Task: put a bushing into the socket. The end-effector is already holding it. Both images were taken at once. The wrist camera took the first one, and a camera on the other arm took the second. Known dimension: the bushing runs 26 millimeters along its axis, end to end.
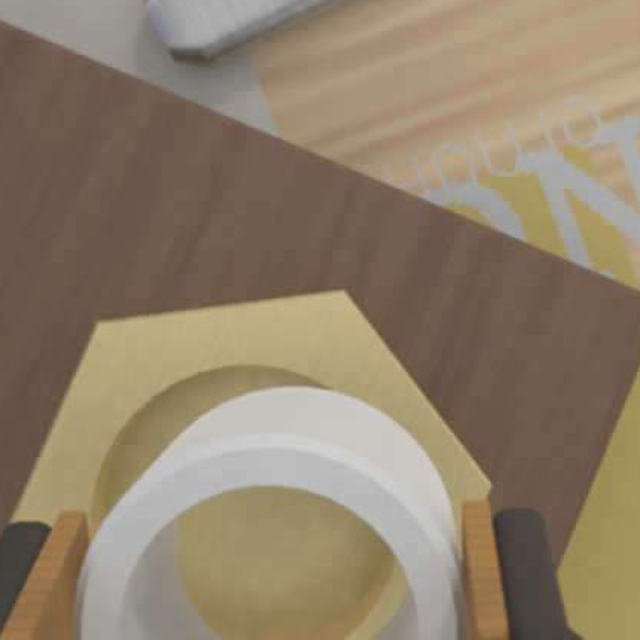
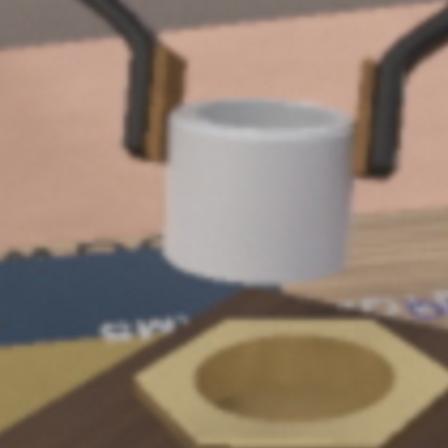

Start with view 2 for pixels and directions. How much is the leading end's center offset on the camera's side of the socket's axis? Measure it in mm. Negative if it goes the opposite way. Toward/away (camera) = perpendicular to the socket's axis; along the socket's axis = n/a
0.6
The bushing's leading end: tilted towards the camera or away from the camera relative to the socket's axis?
towards
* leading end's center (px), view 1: (295, 545)
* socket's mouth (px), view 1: (247, 519)
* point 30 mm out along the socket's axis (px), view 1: (230, 575)
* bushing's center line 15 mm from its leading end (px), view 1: (281, 592)
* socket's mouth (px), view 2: (293, 375)
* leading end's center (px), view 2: (255, 255)
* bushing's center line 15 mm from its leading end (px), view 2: (260, 174)
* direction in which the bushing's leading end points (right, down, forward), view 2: [-0.03, 0.93, 0.35]
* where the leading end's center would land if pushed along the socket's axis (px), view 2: (259, 377)
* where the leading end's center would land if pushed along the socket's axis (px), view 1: (298, 504)
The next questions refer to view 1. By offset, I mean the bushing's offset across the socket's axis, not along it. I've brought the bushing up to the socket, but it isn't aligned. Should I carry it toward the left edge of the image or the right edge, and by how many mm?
The left edge, 6.3 mm
